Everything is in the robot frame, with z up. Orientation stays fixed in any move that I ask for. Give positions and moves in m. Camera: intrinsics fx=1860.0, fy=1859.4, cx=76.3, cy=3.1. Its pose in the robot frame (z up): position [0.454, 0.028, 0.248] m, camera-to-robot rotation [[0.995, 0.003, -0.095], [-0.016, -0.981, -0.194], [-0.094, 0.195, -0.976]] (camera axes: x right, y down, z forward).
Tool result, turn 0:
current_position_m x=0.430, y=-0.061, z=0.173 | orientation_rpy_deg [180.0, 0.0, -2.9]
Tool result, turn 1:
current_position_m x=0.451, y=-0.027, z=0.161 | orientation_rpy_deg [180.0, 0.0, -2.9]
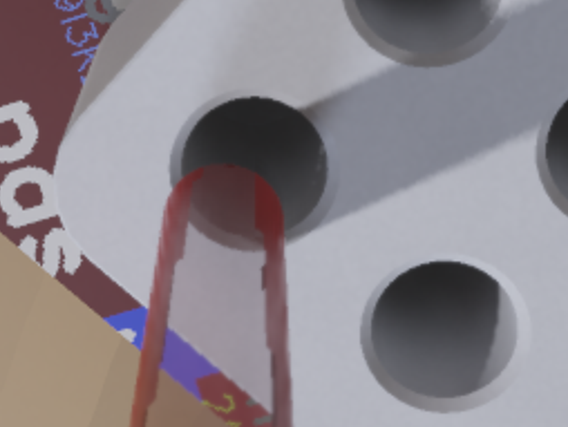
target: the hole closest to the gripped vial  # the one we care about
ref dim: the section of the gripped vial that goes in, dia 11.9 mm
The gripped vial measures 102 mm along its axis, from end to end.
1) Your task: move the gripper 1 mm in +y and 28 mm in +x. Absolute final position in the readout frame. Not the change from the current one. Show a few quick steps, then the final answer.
Now at x=0.451, y=-0.027, z=0.161
Move by x=0.028, y=0.001, z=0.000
x: 0.451 + 0.028 = 0.479
y: -0.027 + 0.001 = -0.026
z: 0.161 + 0.000 = 0.161
Answer: x=0.479, y=-0.026, z=0.161
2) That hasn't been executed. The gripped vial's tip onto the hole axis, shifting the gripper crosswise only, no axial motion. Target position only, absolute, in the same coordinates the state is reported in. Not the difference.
x=0.454, y=-0.023, z=0.161
